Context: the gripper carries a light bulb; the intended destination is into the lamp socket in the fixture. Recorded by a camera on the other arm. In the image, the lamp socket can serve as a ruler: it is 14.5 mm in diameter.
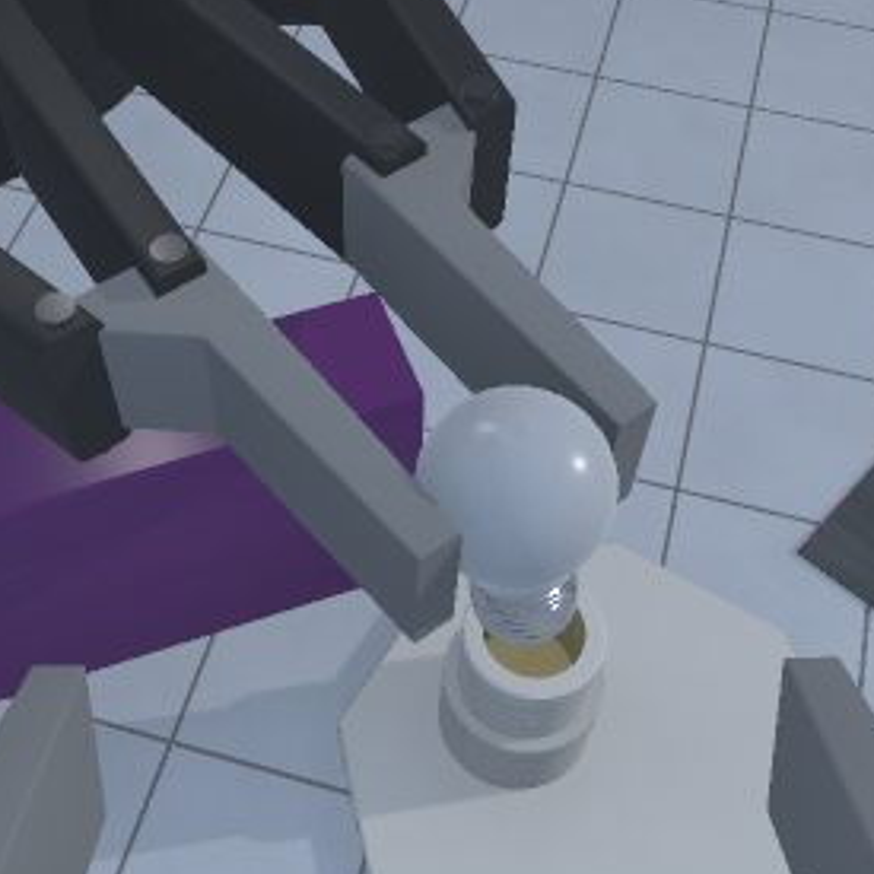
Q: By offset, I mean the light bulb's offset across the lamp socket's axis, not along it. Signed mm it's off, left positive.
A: 2.3 mm
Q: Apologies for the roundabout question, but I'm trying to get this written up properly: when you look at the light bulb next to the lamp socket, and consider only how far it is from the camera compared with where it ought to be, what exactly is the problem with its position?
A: It's too close to the camera
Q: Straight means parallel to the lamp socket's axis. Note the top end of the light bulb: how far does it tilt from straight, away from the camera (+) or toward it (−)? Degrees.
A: -3°
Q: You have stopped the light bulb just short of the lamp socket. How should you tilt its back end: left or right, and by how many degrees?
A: Right, 7°
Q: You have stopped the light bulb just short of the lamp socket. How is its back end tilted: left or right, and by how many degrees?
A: Left, 7°
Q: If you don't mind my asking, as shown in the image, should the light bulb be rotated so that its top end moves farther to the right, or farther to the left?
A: Its top end should move 7° farther to the right.
